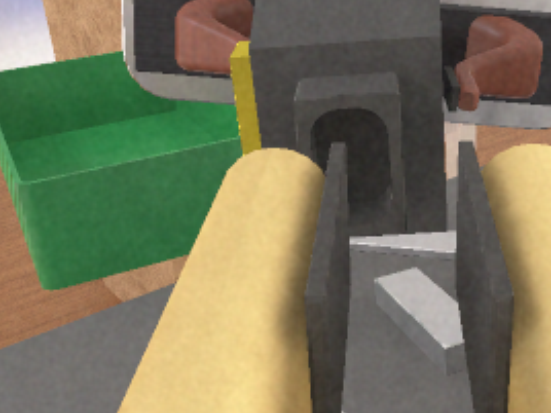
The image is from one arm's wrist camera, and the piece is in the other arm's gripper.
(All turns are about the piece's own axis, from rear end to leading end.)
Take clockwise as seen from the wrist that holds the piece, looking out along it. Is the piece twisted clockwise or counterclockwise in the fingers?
Clockwise
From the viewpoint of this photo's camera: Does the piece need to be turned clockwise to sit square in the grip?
Yes
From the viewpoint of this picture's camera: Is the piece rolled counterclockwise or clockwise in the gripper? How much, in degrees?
9° counterclockwise
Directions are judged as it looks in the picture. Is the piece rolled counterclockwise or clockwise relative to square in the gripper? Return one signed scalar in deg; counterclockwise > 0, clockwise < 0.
9
